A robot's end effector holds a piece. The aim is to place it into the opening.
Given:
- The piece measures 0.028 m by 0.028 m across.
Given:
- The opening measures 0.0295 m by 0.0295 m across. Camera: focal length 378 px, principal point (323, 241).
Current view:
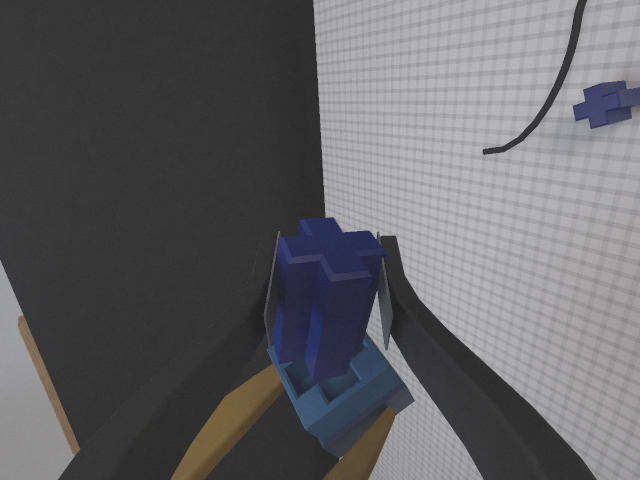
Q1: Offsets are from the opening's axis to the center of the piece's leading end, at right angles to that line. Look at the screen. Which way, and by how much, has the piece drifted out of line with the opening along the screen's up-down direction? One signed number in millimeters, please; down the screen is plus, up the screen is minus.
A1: +1.5 mm
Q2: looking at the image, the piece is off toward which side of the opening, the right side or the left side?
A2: the right side
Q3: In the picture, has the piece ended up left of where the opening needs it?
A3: No
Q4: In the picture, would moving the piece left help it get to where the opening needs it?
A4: Yes
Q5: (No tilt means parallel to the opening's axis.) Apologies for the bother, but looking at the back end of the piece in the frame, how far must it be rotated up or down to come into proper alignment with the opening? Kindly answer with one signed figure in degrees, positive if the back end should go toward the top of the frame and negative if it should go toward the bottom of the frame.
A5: -15.6°
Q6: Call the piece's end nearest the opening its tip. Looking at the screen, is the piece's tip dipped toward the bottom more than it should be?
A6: Yes
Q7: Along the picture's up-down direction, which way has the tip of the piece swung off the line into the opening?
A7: Downward
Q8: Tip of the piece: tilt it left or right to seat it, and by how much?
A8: Right by 26.3°
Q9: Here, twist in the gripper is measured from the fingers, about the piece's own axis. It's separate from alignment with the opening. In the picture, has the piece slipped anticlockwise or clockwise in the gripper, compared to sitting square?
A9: anticlockwise
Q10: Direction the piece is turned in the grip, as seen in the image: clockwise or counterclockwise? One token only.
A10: counterclockwise
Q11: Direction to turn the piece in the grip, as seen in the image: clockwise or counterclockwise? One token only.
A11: clockwise
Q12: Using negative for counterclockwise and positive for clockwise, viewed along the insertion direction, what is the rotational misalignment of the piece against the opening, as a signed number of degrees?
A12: +9.5°
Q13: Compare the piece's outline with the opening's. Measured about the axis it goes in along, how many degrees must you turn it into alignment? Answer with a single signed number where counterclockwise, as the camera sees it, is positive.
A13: +9.5 degrees
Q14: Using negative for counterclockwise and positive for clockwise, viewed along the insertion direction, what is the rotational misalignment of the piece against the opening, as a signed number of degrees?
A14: +9.5°
